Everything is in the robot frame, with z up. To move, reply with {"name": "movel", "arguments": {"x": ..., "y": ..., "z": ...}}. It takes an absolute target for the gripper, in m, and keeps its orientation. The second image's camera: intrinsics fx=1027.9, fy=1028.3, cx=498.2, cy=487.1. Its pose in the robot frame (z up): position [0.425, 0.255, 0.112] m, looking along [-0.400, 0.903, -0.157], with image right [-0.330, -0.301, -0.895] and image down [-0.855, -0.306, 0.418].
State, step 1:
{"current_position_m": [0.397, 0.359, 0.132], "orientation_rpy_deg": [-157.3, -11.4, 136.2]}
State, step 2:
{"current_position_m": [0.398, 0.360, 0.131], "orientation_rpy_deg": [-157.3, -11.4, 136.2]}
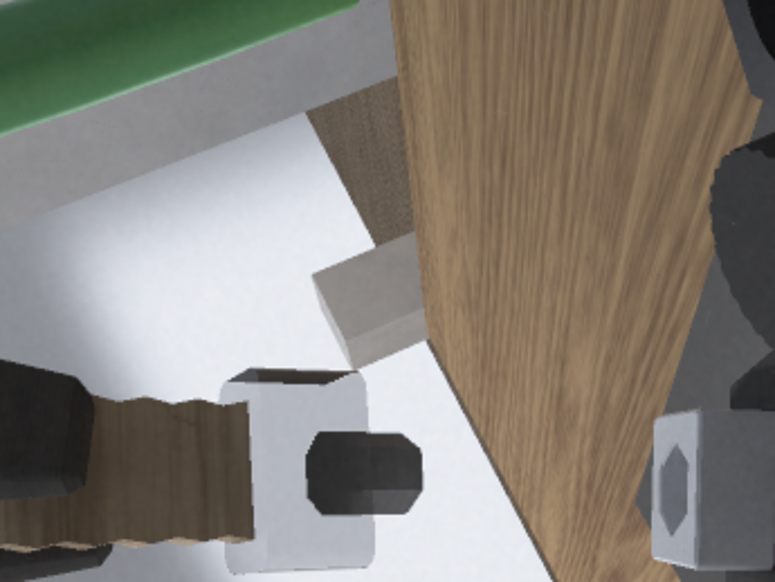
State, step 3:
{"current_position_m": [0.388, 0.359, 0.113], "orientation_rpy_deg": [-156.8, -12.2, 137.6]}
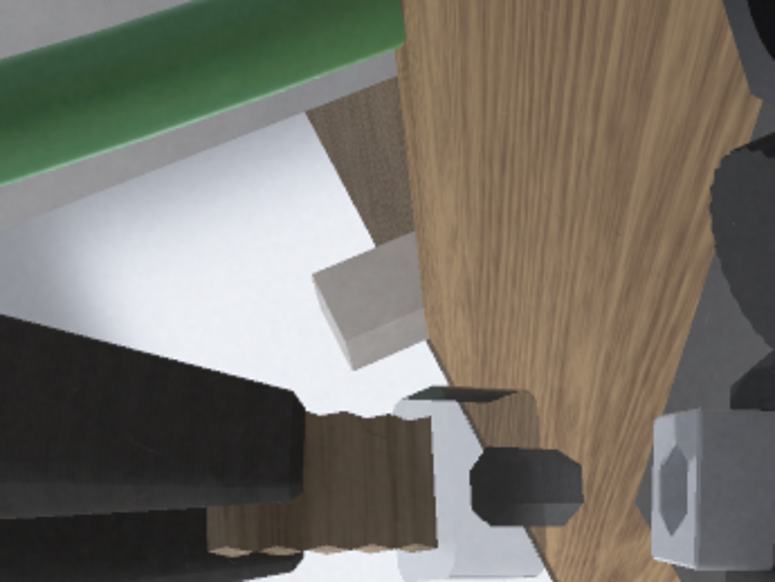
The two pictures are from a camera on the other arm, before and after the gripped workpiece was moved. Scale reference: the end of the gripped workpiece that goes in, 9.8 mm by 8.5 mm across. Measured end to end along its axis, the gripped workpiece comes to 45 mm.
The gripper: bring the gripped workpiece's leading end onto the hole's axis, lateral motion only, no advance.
{"name": "movel", "arguments": {"x": 0.392, "y": 0.349, "z": 0.113}}

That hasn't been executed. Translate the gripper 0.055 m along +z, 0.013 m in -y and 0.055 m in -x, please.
{"name": "movel", "arguments": {"x": 0.333, "y": 0.346, "z": 0.168}}

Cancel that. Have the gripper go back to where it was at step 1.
{"name": "movel", "arguments": {"x": 0.397, "y": 0.359, "z": 0.132}}
